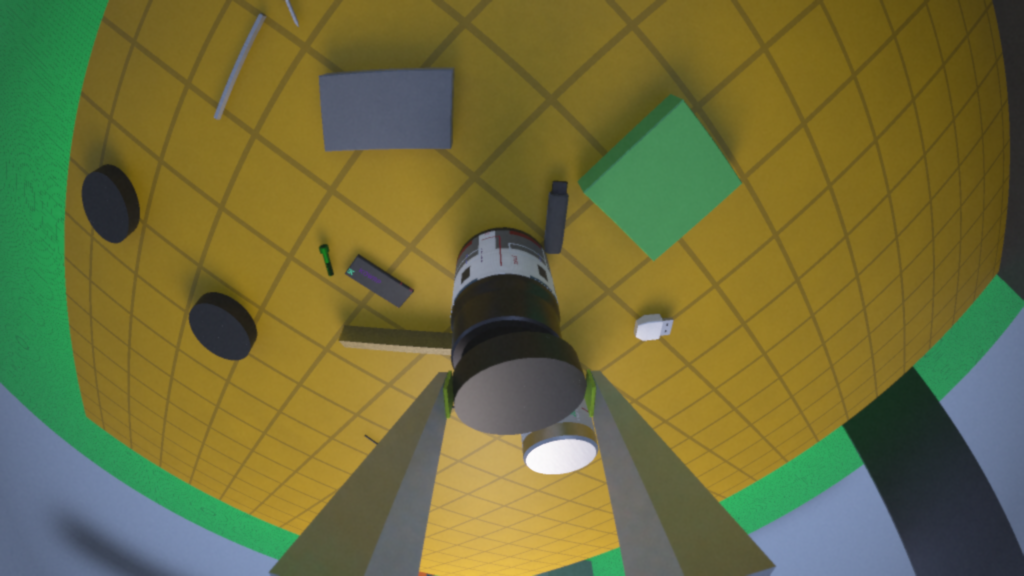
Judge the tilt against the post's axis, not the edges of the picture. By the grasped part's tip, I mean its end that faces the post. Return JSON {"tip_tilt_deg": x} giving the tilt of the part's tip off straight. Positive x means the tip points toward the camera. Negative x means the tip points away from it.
{"tip_tilt_deg": 4}
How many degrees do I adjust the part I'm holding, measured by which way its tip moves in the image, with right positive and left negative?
5°
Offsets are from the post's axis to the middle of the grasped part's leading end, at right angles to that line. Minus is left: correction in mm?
-3 mm
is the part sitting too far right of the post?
yes
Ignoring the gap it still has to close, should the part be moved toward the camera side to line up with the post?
Yes
